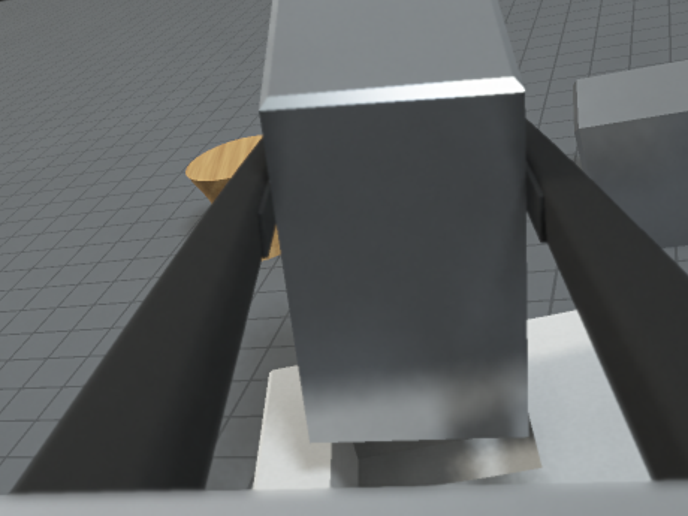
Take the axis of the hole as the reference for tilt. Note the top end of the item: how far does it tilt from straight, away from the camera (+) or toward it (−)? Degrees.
-13.8°

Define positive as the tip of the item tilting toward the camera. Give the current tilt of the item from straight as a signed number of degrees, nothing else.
-13.8

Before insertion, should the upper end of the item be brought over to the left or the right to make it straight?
left

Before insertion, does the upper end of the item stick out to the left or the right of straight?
right

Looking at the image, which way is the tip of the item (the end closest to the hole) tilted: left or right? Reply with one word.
left
